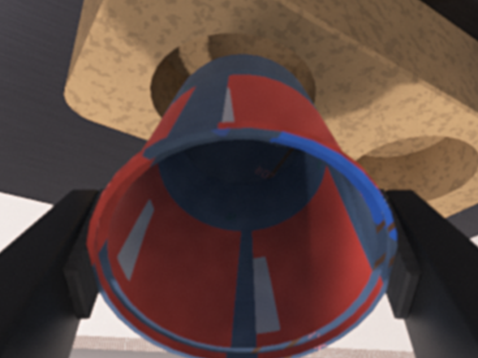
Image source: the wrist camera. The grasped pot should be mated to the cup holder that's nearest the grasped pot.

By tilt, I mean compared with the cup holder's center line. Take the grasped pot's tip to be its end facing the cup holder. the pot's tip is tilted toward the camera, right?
no

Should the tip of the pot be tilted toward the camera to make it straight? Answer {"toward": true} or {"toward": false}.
{"toward": true}

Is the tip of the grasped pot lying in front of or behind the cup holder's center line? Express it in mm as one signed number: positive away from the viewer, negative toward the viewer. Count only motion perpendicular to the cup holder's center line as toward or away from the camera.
0.0

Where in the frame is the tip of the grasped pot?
x=242, y=125

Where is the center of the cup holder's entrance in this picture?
x=233, y=99

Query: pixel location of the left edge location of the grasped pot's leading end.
x=172, y=124

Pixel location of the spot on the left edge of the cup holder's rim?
x=151, y=98

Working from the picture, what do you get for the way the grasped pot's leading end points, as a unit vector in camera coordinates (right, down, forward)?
[0.00, -0.59, 0.81]

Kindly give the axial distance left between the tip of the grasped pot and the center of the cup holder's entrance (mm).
8.0 mm

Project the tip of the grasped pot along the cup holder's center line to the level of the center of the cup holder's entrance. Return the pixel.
x=242, y=99

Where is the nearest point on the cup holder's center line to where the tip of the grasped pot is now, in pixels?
x=232, y=124

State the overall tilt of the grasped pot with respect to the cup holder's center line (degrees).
28°
